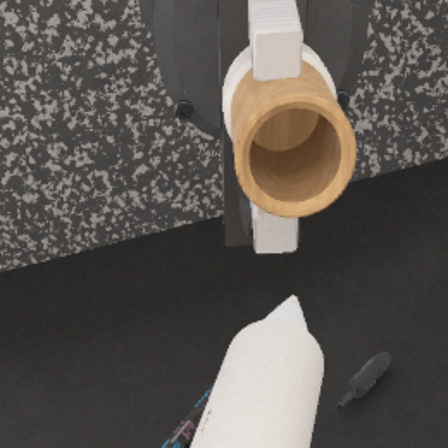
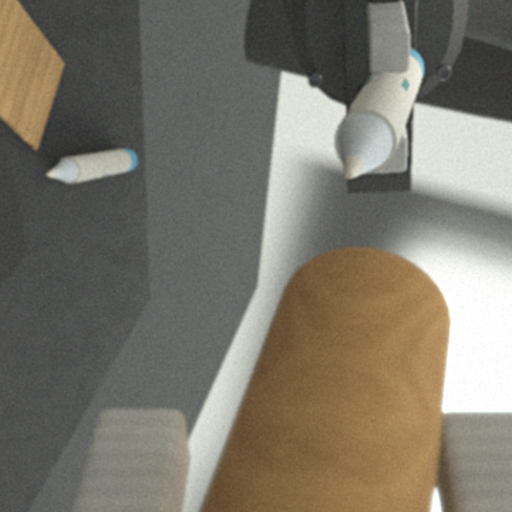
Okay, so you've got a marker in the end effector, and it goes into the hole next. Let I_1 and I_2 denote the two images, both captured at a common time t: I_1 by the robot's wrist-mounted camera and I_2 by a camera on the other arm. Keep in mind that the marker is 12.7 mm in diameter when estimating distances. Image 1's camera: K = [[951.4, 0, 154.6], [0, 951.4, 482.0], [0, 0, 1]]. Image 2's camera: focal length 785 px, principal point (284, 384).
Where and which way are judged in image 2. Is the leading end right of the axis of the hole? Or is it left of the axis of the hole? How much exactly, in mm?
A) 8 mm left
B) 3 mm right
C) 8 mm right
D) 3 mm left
A
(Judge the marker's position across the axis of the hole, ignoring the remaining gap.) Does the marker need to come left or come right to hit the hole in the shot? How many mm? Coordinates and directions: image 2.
Right, 8 mm
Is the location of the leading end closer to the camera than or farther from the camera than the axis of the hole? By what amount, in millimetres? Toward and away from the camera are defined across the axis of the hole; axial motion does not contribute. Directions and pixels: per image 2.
6 mm farther
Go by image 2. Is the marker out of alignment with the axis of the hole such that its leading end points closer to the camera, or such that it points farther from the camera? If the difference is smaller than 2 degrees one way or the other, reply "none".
closer
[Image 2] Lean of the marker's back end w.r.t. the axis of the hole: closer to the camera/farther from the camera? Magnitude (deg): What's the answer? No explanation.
10 degrees farther
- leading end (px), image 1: (293, 299)
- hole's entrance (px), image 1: (295, 158)
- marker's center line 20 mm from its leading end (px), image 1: (276, 356)
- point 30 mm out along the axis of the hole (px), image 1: (310, 205)
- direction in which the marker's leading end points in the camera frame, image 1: [0.23, -0.53, 0.82]
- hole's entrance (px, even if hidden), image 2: (364, 320)
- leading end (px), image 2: (348, 175)
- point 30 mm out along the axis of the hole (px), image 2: (391, 205)
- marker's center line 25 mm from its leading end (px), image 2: (366, 139)
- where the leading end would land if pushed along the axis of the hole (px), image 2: (294, 334)
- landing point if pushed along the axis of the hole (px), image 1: (275, 209)
